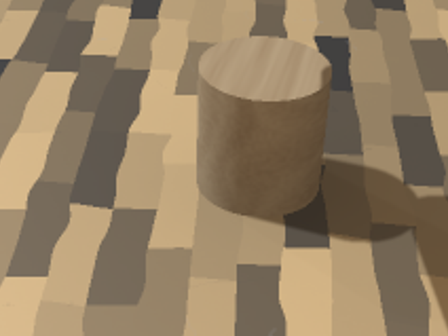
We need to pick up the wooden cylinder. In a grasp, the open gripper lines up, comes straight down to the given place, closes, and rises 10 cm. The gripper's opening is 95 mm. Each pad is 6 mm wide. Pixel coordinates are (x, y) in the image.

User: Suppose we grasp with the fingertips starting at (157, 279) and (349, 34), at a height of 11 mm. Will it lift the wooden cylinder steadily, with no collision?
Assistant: Yes.
